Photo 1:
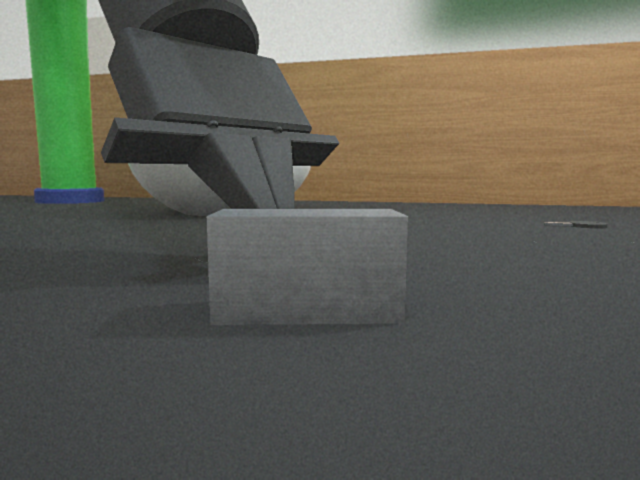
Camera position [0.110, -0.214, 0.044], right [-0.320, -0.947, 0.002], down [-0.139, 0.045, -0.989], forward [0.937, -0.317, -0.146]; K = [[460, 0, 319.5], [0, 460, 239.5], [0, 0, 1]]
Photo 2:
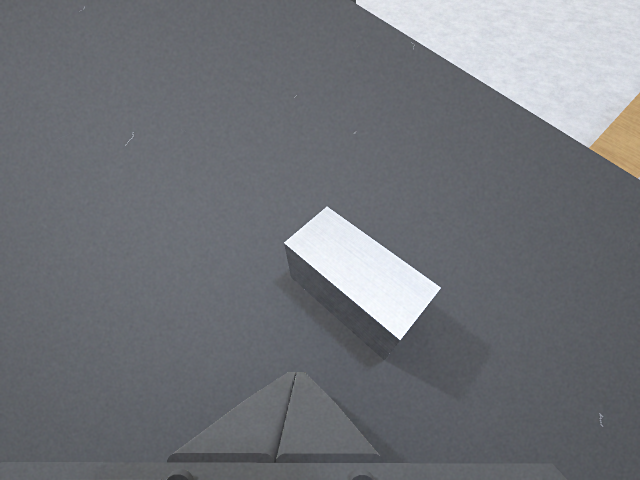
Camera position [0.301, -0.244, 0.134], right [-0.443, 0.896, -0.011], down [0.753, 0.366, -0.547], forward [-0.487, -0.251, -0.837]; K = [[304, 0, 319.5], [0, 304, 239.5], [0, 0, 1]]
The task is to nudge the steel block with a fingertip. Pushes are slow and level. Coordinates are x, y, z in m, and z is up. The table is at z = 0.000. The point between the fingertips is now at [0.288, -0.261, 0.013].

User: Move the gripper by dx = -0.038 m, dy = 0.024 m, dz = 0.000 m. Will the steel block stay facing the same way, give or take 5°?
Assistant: No

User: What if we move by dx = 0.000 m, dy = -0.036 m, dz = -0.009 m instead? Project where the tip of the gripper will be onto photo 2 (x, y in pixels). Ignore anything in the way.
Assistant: [223, 339]

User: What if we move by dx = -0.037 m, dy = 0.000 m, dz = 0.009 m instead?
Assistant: [338, 284]

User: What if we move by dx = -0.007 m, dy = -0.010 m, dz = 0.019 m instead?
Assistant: [277, 332]

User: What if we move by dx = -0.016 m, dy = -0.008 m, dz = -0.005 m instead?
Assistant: [298, 332]
